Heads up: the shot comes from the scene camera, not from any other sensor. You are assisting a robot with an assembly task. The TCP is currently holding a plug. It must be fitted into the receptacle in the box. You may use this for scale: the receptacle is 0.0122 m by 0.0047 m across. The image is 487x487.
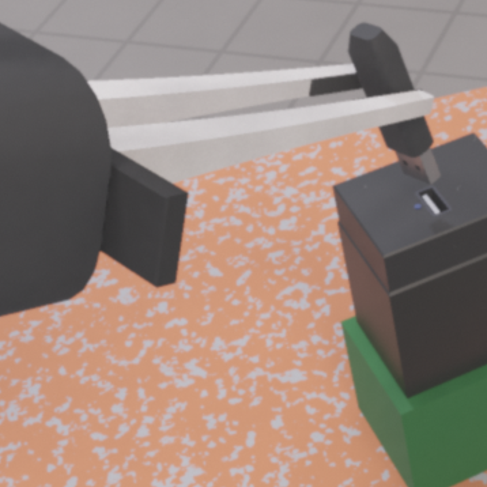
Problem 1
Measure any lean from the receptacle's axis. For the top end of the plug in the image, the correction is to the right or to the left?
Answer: right
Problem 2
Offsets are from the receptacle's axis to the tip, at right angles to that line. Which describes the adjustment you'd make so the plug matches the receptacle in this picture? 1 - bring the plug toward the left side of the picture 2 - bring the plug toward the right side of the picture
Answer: 2
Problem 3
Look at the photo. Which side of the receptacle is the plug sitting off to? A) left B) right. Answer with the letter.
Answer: A
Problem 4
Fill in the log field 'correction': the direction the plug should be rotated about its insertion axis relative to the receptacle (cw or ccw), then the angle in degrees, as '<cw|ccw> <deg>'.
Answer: cw 21.1
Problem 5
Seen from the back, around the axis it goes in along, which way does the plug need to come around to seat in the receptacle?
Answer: Clockwise
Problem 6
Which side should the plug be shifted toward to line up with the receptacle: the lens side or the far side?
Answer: the far side
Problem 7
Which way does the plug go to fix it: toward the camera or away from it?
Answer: Away from the camera, 2.2 mm.
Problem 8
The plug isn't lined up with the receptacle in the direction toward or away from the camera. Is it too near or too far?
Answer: Too near
